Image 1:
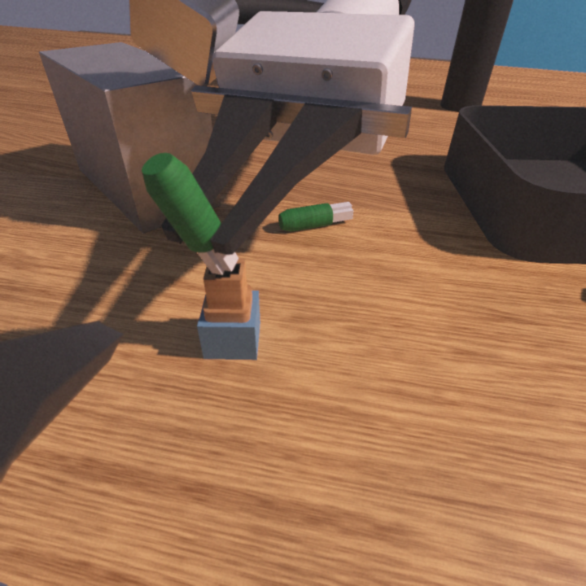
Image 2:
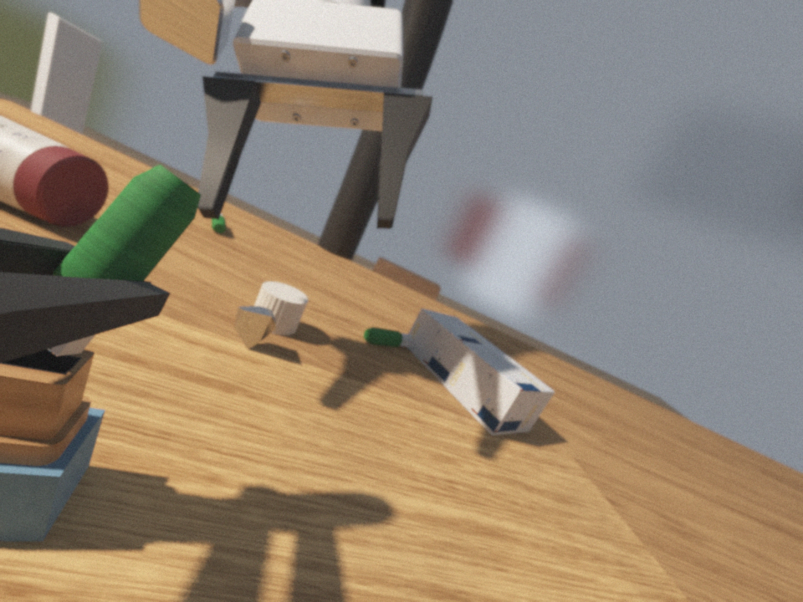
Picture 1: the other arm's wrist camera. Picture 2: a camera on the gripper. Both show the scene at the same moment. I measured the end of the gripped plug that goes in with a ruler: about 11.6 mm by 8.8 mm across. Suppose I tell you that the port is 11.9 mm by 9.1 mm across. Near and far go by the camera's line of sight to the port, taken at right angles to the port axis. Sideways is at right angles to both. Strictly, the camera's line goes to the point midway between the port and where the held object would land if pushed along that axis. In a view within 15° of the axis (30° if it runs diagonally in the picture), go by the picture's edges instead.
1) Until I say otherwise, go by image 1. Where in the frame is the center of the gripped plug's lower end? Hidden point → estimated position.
[223, 263]
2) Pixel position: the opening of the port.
[224, 268]
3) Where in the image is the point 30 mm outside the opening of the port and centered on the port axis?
[216, 203]
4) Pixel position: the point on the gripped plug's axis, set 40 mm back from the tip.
[173, 187]
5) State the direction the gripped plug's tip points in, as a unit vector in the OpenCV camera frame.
[0.29, 0.56, 0.78]
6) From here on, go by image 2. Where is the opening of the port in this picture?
[40, 360]
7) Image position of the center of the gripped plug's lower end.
[48, 341]
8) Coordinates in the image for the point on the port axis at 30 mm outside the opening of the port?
[66, 245]
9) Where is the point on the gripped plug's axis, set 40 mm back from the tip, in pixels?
[156, 210]
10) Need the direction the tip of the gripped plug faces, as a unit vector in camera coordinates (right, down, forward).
[-0.58, 0.81, -0.10]
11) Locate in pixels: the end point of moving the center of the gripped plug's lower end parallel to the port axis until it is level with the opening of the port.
[44, 355]
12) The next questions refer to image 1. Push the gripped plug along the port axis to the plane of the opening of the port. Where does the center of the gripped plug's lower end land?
[224, 271]
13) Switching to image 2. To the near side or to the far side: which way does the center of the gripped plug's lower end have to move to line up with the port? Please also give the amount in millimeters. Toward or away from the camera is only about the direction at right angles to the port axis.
Near side, 2 mm
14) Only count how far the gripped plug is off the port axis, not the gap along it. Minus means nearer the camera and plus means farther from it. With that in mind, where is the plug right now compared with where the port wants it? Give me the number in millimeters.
+2 mm
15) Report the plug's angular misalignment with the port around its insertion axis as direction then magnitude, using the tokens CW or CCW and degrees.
CW 23.3
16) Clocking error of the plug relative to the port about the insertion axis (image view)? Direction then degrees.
CW 23.3 deg
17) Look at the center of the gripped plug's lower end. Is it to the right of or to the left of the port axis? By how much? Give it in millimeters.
Right, 1 mm
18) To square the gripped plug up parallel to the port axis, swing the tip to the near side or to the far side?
Far side
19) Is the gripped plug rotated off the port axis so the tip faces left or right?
Left
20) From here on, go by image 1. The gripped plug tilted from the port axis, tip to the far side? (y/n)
Yes
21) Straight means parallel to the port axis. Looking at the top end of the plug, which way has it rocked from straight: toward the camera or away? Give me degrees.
Toward the camera, 10.0°
